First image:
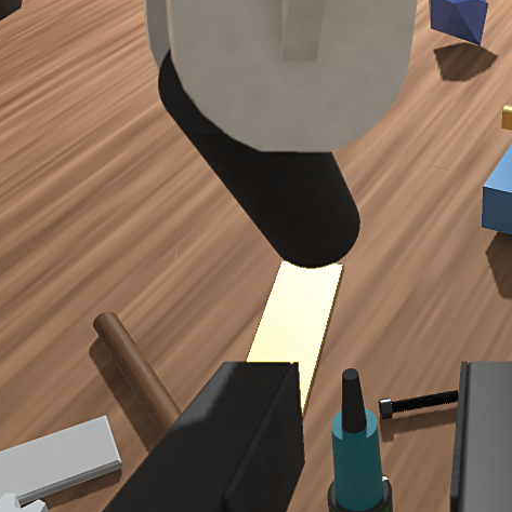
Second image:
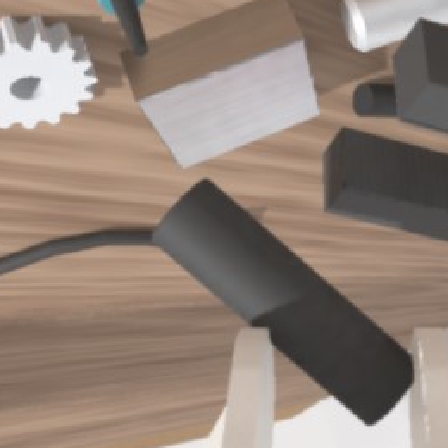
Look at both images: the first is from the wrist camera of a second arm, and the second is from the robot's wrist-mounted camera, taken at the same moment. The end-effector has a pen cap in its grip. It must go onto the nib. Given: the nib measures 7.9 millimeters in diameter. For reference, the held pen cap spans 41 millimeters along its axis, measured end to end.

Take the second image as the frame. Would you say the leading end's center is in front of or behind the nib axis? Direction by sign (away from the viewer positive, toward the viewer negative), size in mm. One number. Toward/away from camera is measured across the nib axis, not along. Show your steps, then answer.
The second image: leading end at [179, 208], nib at [141, 51]
The first image: leading end at [315, 226], nib at [350, 373]
Let g be the gap along the axis, d the offset away from the second image's camera, and s the offset to the right in the second image
s ≈ -2.3 mm
In the second image it looks 21.9 mm out along the axis: 0.77 g + 0.64 d + 0.01 s = 21.9
In the first image it looks -3.1 mm across the axis (right is positive): -0.98 d + 0.22 s = -3.1
Solving: g = 26.3 mm, d = 2.6 mm
Final answer: 2.6

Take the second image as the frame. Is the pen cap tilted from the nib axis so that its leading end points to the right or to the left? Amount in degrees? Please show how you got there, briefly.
Leading end at [179, 208]
30 mm back along its center line: [337, 345]
If it were straight, that would be at [246, 406]
The difference has a component of 109.2 px to the right
At about 7.35 px/mm, that's 109.2 / 7.35 = 14.9 mm
Its back end leans asin(14.9 / 30) = 30° that way, so its leading end points to the left
Final answer: left, 30 degrees

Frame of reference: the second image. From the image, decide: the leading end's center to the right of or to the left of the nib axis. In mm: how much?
left, 2.3 mm

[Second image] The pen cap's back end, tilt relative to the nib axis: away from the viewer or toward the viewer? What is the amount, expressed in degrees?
away, 18 degrees
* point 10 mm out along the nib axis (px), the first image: [346, 323]
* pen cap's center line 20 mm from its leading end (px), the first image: [278, 165]
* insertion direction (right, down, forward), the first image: [-0.03, 0.81, 0.59]
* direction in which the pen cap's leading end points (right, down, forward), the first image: [0.02, 0.34, 0.94]
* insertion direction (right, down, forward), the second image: [-0.37, -0.86, 0.35]
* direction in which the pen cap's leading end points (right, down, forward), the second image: [-0.75, -0.66, -0.05]
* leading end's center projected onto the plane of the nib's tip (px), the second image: [130, 66]
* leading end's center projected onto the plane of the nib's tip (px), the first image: [329, 368]

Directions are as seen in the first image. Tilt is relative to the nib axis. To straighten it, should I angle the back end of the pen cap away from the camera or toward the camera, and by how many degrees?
Away from the camera, 33 degrees

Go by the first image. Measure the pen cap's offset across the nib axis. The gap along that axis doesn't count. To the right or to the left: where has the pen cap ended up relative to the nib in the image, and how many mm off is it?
To the left, 3.0 mm

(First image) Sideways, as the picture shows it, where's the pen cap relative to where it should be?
Too far left
